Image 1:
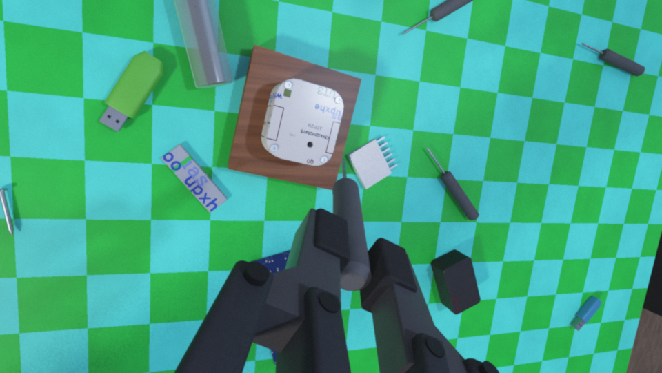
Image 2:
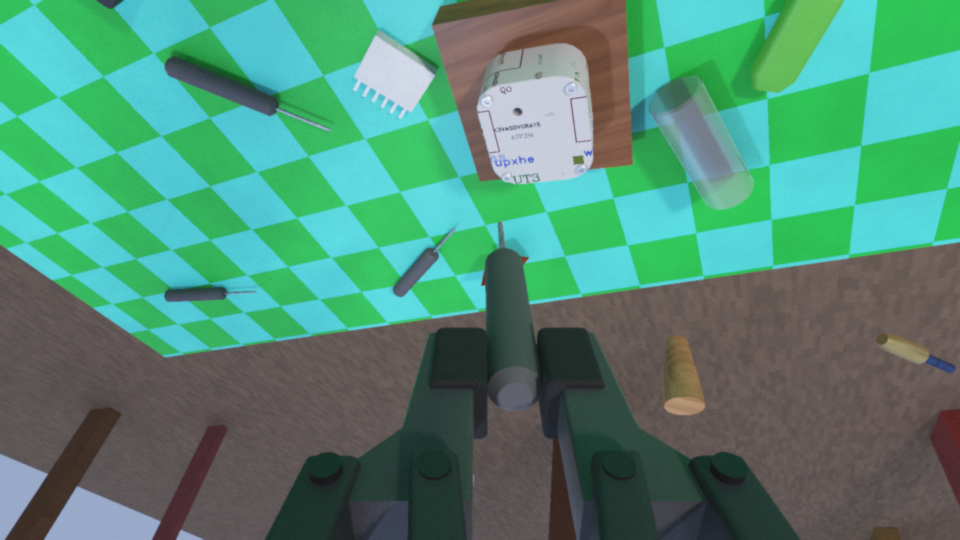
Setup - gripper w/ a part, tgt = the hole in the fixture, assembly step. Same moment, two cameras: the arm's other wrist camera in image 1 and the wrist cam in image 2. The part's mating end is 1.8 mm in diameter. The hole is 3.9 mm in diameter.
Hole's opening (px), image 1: (310, 144)
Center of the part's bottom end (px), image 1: (343, 158)
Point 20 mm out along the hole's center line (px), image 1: (318, 147)
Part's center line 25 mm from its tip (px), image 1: (344, 181)
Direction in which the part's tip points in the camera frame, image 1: [0.00, -0.45, 0.89]
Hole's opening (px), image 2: (517, 112)
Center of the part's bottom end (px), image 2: (499, 221)
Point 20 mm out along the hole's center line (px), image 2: (512, 141)
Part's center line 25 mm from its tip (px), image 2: (502, 254)
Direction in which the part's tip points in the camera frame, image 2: [0.00, -0.45, 0.89]
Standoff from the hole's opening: 6.5 cm
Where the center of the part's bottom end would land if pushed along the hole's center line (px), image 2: (517, 109)
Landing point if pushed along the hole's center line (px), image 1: (309, 146)
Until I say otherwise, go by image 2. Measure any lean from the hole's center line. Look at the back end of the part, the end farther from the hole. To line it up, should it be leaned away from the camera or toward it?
Away
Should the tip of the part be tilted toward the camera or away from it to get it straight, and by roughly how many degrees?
Toward the camera, 23°
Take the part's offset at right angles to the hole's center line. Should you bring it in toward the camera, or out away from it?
Out away from it
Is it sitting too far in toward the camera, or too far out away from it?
Too far in toward the camera
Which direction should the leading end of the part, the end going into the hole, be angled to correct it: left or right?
right
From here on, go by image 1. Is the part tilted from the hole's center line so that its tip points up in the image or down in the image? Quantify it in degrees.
Up, 21°
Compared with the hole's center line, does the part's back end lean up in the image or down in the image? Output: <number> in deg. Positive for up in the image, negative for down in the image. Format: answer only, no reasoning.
-21
